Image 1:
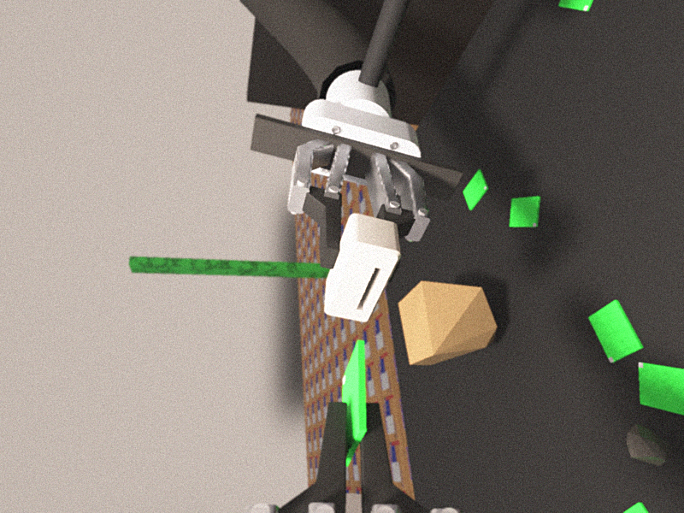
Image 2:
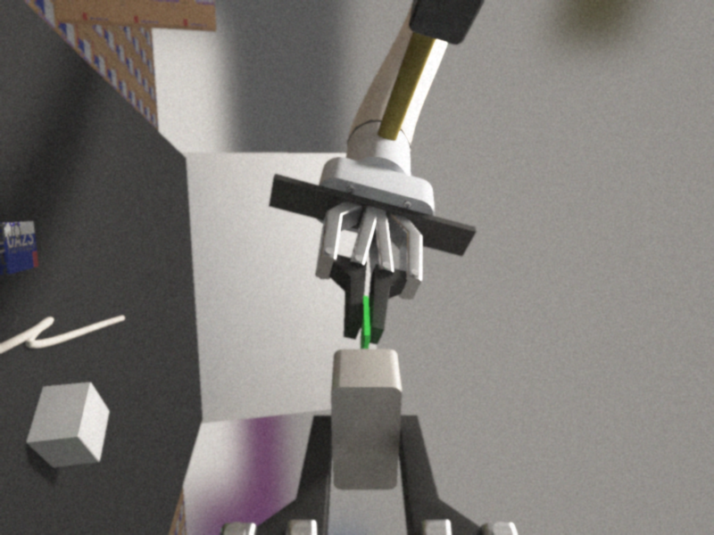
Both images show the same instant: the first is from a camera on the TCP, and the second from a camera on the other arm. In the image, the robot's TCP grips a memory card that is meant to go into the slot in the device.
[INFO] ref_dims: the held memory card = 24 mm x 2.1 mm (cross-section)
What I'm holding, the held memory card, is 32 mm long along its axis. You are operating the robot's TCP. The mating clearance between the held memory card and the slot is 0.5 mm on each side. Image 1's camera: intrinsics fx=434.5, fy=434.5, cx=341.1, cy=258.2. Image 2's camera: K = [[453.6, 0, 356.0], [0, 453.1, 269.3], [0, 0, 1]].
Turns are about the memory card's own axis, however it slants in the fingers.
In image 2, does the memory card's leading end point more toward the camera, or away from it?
toward
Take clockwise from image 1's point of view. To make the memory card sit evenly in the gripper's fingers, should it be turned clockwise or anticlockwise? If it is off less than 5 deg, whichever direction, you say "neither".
anticlockwise
